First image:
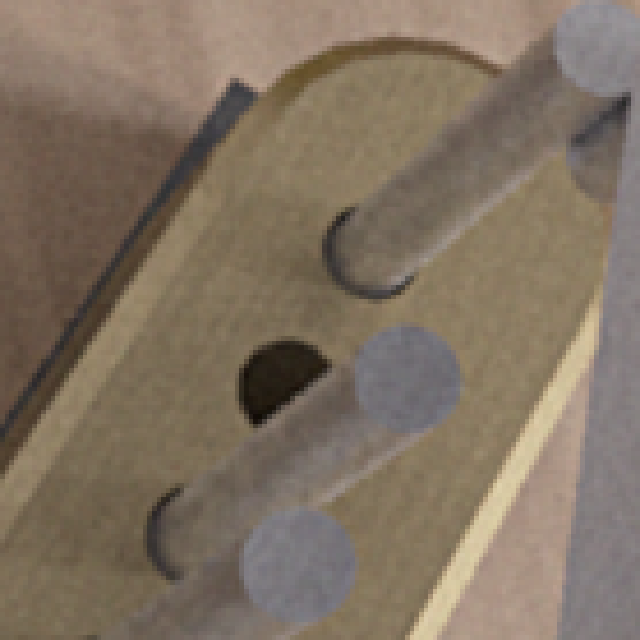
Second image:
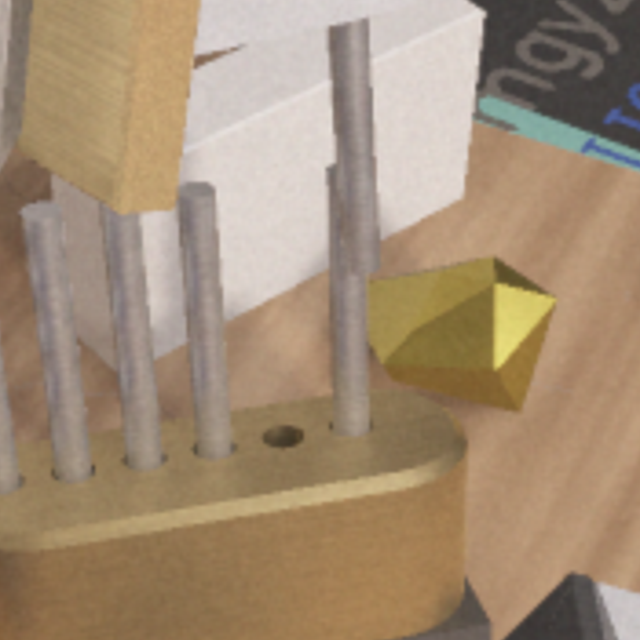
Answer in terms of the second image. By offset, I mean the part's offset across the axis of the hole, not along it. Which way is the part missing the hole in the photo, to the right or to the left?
It's missing it to the right.
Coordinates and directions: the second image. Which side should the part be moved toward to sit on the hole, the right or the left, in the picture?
left
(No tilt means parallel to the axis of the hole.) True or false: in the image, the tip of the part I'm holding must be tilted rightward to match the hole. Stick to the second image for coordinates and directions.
False
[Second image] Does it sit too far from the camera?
No.
